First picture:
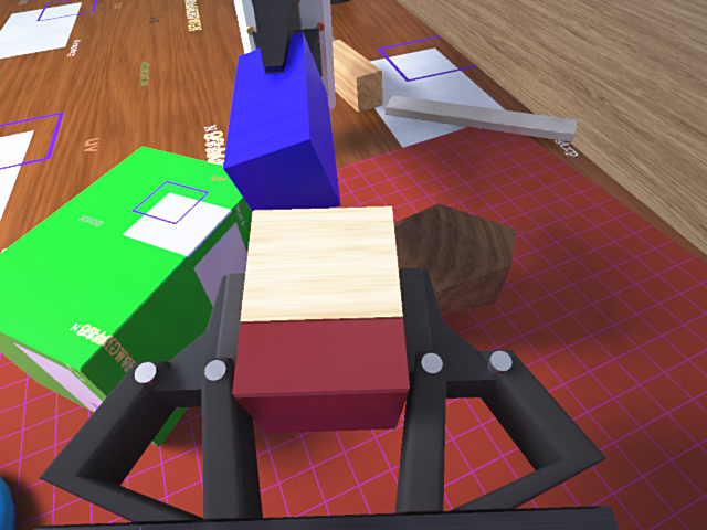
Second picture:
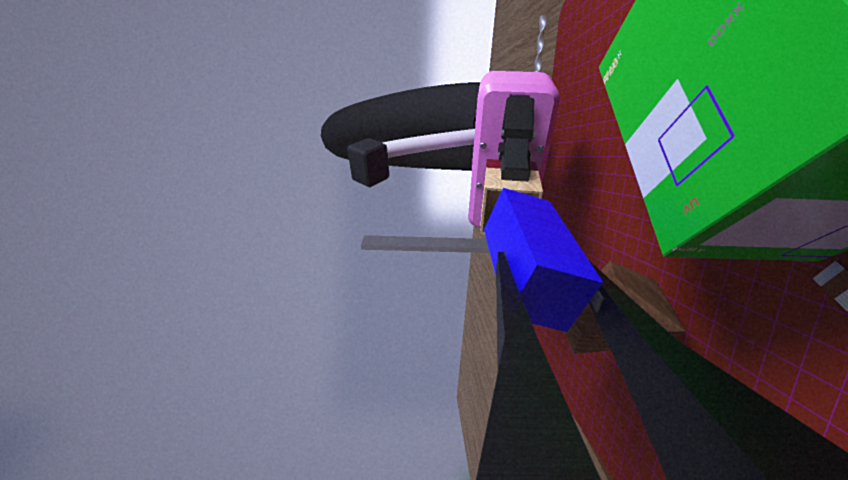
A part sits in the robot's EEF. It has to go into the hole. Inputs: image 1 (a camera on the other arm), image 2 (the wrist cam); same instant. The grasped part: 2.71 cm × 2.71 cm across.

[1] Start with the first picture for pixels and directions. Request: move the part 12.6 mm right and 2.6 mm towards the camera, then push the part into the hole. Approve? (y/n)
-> No. Swing the part's back end 3° right and 9° towards the camera, pivoting on its leading end. Twist it 17° counterclockwise, as seen from its back end. Then make that move, and guide it straight in.
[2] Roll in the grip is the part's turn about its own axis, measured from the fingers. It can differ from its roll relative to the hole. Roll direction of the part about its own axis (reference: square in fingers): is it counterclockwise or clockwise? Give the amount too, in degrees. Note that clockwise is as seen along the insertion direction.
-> Clockwise, 17°
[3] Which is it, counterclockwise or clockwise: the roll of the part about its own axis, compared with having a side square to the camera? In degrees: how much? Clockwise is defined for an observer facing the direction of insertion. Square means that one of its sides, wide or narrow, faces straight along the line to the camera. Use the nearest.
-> Clockwise, 24°
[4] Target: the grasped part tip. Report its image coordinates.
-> [285, 188]
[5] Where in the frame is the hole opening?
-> [326, 247]
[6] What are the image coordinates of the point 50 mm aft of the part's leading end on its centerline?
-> [284, 102]
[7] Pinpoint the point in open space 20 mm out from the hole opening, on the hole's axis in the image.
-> [326, 192]
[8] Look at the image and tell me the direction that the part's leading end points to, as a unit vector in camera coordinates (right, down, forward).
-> [0.10, 0.76, -0.64]
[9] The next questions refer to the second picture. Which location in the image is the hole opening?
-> [509, 214]
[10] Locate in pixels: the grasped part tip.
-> [515, 215]
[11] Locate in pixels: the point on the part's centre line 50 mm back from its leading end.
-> [538, 268]
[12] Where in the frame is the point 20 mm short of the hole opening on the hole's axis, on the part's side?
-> [510, 231]
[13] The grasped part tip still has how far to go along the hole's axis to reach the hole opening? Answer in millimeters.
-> 23.2 mm
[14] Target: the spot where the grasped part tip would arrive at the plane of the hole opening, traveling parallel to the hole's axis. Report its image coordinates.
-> [514, 196]
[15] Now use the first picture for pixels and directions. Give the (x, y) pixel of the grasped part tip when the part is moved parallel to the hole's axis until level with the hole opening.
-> [281, 251]
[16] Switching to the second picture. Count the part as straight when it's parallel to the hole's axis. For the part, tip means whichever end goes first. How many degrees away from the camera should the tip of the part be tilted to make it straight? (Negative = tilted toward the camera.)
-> -2°
